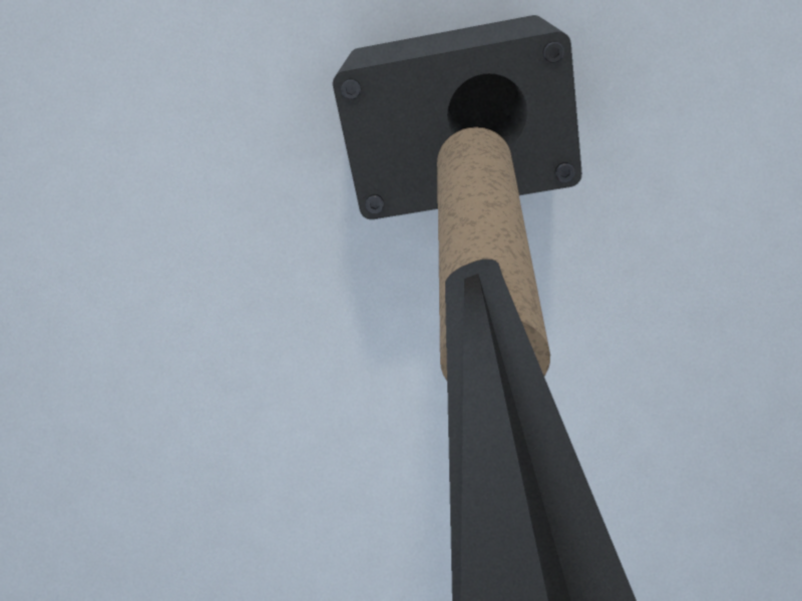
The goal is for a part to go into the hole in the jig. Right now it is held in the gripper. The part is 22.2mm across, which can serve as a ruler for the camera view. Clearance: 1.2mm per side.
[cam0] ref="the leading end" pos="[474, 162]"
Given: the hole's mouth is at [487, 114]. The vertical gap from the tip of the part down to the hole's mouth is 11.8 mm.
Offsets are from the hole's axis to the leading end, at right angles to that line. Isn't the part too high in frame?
No
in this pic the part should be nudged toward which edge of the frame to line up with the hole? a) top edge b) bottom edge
a
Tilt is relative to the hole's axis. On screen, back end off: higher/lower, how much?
Lower, 10°
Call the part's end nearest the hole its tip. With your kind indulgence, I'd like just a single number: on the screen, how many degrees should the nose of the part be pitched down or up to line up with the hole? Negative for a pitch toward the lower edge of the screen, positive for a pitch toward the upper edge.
-10°
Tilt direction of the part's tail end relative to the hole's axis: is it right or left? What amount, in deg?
0 degrees
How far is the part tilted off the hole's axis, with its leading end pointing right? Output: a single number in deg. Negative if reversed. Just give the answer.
0
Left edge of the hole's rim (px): [447, 114]
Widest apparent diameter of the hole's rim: 82 px
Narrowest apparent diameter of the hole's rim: 78 px
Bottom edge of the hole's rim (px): [485, 153]
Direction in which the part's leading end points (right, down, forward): [0.03, -0.58, 0.81]
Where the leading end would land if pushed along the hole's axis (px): [472, 152]
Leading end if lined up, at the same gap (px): [490, 122]
